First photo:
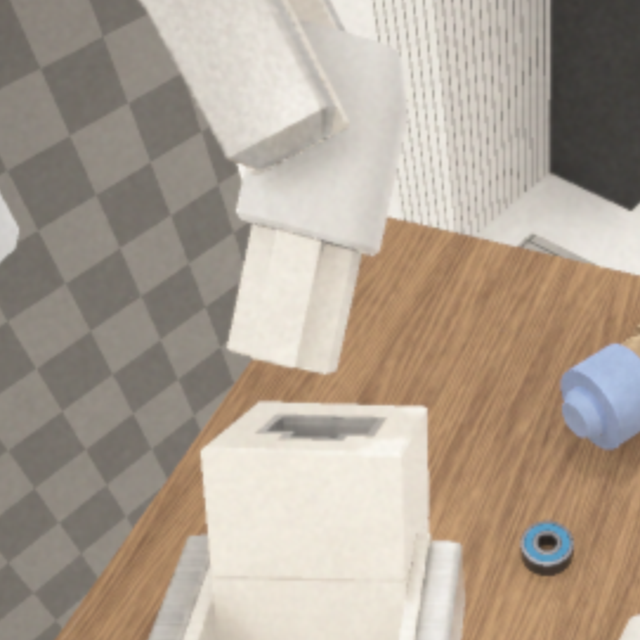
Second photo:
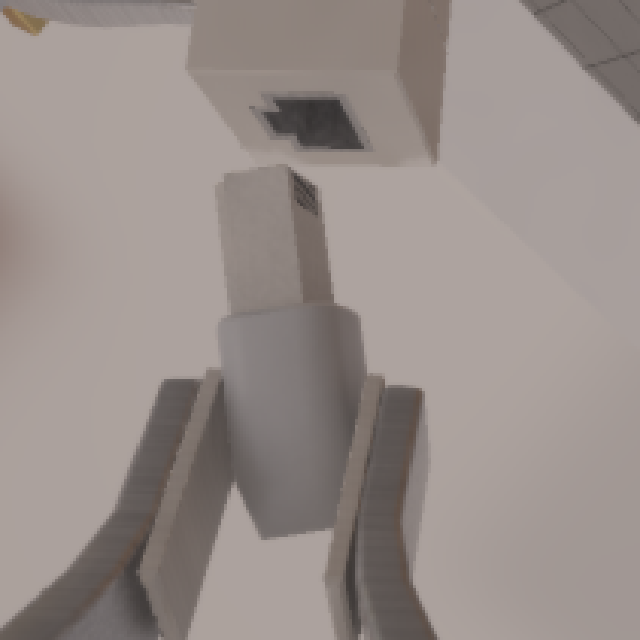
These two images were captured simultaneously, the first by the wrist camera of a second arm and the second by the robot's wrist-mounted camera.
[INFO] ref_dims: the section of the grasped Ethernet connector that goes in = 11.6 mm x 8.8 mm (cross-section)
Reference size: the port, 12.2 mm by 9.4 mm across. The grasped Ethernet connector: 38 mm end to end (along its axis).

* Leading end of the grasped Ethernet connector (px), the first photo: x=283, y=361
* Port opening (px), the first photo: x=323, y=425
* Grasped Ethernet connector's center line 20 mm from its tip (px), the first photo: x=318, y=195
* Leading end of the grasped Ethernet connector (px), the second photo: x=272, y=179
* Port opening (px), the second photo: x=319, y=123
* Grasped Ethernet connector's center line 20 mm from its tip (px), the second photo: x=295, y=362
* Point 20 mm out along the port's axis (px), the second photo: x=299, y=290
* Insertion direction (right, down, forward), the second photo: [0.02, -0.94, 0.34]
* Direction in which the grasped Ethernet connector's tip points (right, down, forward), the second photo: [-0.16, -0.98, 0.13]
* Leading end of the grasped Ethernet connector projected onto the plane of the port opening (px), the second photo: x=282, y=107
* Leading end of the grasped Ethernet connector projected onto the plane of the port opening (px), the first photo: x=287, y=430
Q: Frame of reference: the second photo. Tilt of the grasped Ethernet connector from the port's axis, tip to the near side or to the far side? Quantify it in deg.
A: Near side, 9°
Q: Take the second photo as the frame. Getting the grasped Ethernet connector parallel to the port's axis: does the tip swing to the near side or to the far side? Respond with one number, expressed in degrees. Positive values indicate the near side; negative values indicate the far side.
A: -9
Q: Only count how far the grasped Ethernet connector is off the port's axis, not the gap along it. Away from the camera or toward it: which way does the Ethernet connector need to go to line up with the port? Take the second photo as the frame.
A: away
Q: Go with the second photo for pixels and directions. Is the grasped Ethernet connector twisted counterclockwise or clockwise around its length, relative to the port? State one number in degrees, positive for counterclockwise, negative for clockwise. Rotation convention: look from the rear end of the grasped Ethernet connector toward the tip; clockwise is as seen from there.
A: +2
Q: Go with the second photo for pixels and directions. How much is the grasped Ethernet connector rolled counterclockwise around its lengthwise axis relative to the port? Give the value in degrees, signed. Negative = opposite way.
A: +2
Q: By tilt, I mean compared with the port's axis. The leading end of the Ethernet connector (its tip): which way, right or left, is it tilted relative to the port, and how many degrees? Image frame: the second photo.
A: Left, 14°
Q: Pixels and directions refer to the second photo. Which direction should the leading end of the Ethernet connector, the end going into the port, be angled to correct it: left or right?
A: right
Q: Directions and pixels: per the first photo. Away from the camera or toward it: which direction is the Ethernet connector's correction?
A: Away from the camera.
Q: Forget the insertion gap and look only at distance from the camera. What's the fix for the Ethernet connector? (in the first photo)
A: Move it away from the camera.
